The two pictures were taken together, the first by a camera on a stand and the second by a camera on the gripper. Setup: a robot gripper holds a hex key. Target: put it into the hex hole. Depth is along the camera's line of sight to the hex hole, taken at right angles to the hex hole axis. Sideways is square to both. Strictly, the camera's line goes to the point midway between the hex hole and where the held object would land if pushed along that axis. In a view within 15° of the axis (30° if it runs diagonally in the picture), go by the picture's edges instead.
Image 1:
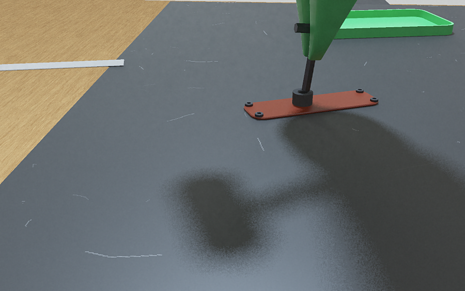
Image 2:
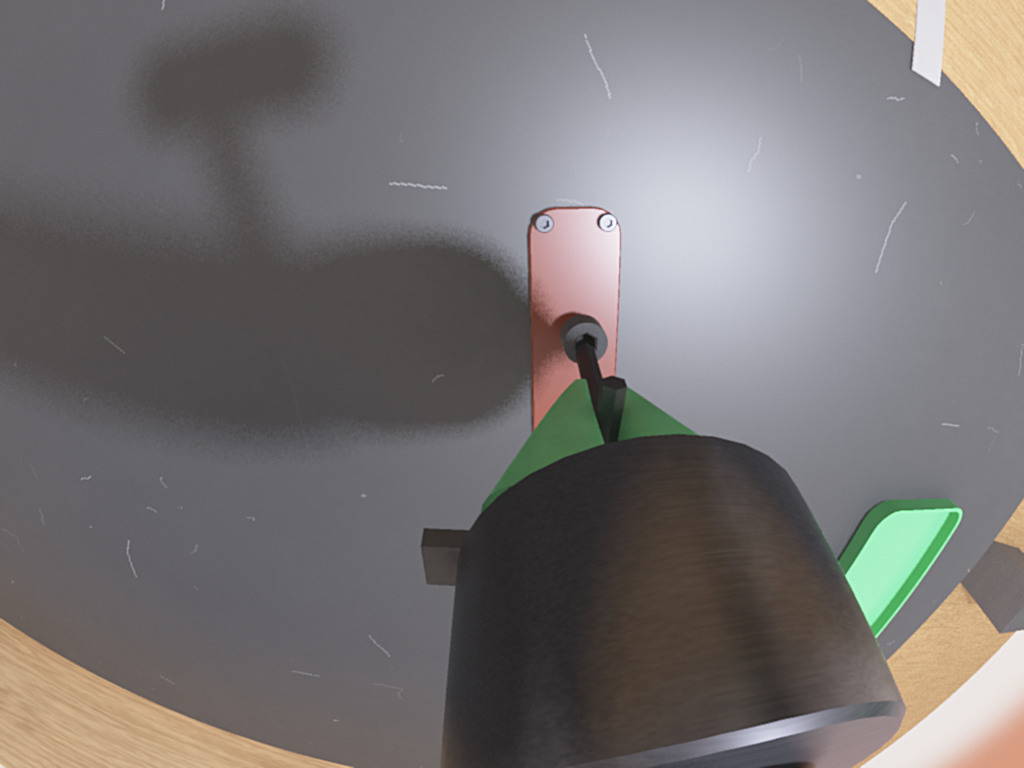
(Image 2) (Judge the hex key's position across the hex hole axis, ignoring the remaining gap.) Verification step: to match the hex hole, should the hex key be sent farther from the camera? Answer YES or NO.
NO
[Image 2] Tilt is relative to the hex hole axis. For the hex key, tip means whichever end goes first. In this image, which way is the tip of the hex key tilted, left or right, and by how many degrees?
Right, 5 degrees
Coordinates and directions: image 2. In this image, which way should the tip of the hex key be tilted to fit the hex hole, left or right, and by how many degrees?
Left, 5 degrees
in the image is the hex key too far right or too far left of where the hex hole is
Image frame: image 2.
too far left
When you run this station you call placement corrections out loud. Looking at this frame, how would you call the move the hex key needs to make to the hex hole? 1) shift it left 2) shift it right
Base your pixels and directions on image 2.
2
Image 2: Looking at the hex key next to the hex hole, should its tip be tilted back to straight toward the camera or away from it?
Its tip should be tilted back away from the camera.
